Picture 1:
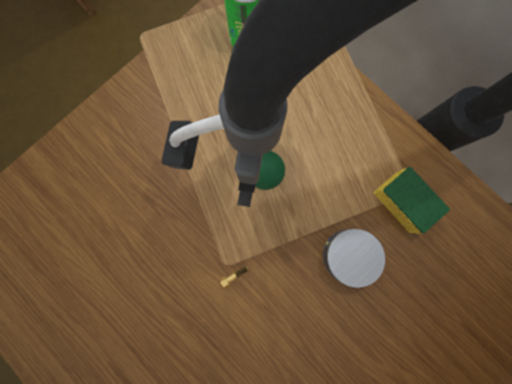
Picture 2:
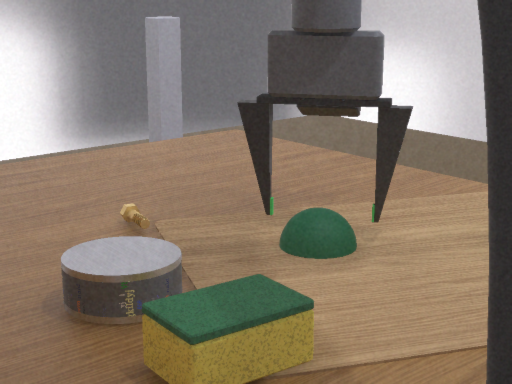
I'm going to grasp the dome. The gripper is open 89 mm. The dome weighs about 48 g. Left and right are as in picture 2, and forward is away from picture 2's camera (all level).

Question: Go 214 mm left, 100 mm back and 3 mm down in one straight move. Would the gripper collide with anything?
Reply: Yes.
